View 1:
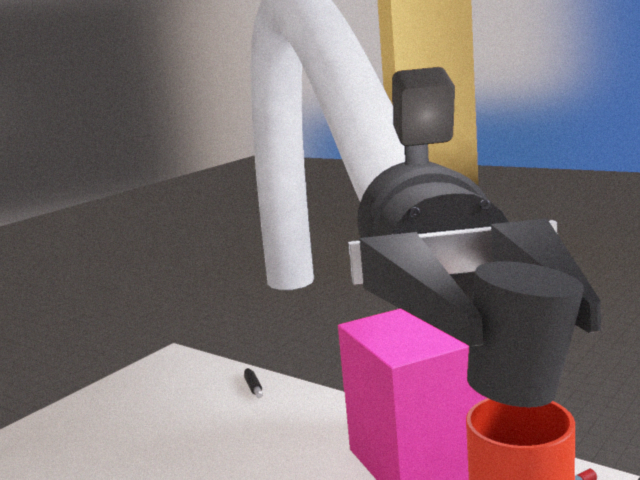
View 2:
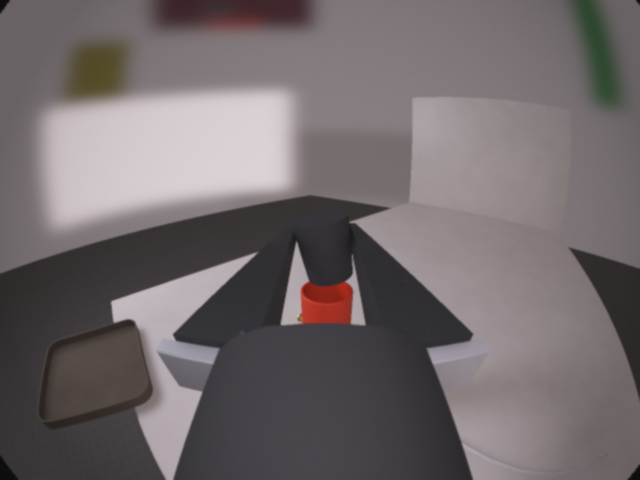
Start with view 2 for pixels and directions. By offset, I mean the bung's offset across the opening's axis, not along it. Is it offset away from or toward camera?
Toward
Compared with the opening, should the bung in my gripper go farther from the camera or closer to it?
It should go farther from the camera.
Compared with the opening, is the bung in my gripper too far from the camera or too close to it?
It's too close to the camera.
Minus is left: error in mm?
2 mm
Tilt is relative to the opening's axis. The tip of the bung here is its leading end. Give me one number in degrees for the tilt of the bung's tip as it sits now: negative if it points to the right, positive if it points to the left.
-10°
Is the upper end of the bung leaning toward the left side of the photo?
Yes
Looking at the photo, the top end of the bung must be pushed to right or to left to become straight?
right
